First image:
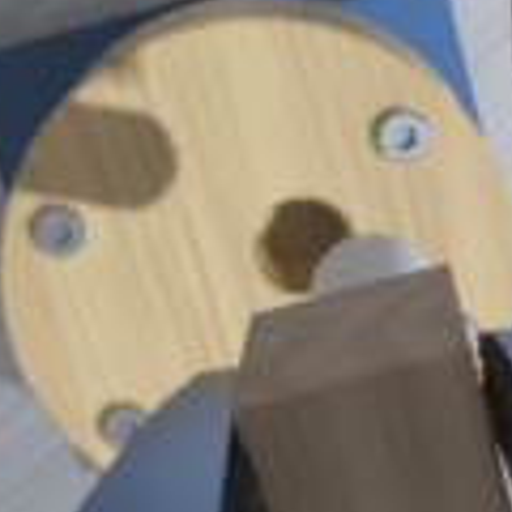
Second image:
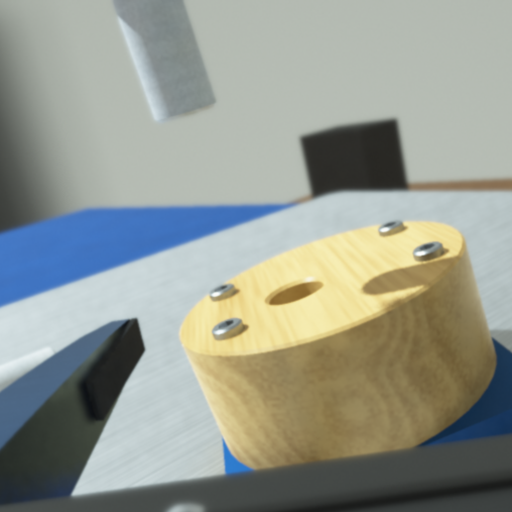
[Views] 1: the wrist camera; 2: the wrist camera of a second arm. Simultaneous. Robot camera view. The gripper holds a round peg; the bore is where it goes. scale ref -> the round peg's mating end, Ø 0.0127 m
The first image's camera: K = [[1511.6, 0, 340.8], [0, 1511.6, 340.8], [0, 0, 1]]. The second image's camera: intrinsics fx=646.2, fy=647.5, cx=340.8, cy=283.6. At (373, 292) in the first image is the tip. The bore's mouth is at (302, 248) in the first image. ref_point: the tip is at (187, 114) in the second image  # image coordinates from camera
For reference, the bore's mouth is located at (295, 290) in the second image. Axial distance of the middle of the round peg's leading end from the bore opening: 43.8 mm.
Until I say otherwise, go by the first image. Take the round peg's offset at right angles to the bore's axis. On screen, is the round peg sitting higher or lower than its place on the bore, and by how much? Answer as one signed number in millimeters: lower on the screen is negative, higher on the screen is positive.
+7.0 mm

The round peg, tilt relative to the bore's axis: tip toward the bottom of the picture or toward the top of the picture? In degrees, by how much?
Down, 2°

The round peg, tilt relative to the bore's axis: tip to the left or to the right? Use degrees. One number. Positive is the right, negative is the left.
3

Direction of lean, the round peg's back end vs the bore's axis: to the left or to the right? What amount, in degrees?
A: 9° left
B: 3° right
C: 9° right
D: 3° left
D

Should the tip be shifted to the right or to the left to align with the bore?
Left

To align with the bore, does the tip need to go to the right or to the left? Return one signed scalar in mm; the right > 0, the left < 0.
-6.6
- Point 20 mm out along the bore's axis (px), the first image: (305, 292)
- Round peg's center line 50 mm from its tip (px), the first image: (379, 473)
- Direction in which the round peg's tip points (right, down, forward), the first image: [0.01, -0.29, 0.96]
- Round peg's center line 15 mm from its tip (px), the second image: (160, 36)
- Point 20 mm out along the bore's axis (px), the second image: (265, 208)
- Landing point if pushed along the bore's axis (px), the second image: (263, 310)
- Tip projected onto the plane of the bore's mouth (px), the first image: (353, 195)
